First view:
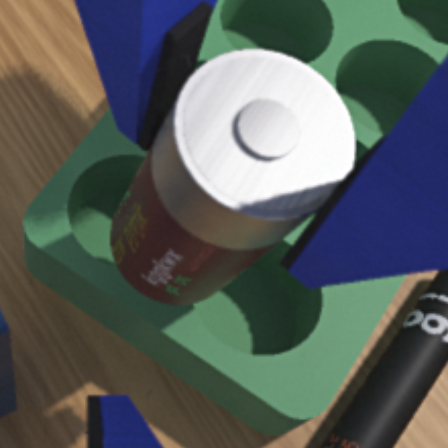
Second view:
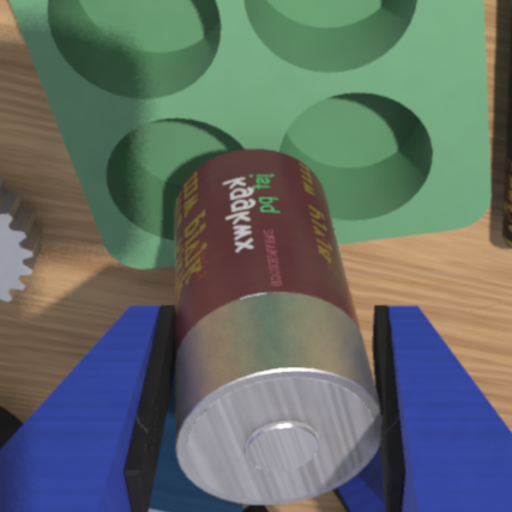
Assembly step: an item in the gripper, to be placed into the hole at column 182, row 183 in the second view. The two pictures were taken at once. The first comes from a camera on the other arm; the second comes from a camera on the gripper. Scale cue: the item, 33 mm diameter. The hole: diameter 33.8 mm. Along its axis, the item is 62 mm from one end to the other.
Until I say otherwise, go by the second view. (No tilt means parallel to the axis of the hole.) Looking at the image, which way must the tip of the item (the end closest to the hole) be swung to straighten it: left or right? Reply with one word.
right

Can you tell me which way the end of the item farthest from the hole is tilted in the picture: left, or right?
Right

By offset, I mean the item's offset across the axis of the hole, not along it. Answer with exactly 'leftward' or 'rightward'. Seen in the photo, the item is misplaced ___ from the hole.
rightward

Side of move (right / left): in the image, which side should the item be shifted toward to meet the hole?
Left

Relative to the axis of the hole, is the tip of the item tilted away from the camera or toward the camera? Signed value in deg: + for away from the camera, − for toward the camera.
+1
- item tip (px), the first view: (174, 241)
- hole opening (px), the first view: (130, 210)
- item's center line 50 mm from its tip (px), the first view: (244, 157)
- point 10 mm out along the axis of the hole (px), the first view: (135, 192)
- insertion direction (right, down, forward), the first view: [-0.03, 0.37, 0.93]
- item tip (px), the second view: (251, 211)
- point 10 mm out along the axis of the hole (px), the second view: (177, 210)
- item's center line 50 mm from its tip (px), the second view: (274, 389)
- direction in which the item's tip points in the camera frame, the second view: [-0.14, -0.56, 0.81]
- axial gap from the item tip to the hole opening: 7.8 mm
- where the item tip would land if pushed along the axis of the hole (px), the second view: (253, 190)
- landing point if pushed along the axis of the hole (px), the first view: (169, 253)

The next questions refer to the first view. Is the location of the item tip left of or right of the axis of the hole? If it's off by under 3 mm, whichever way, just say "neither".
right

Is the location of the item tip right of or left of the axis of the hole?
right

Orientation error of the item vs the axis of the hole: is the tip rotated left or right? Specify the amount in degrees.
left, 7°

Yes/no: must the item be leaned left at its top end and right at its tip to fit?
yes

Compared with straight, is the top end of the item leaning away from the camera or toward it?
Toward
